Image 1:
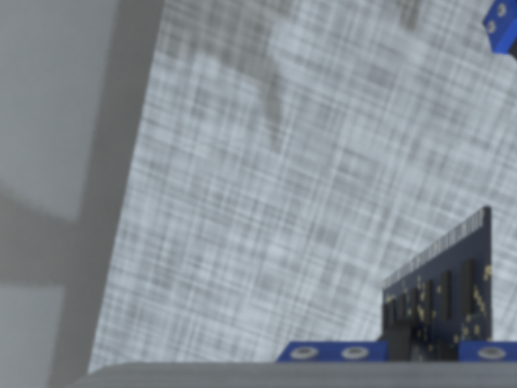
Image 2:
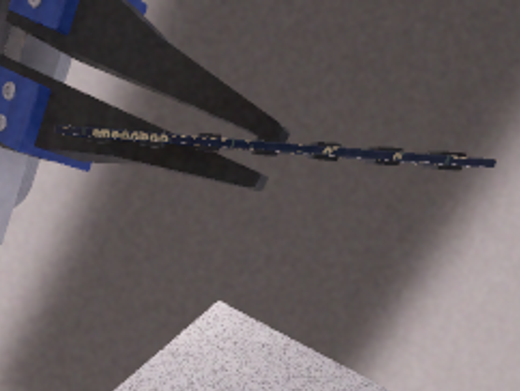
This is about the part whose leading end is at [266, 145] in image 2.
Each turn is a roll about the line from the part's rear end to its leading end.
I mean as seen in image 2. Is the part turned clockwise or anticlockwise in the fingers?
Anticlockwise

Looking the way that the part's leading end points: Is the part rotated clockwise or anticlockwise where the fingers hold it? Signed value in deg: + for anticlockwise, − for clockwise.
-17

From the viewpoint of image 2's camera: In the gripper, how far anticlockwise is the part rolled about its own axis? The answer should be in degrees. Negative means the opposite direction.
+17
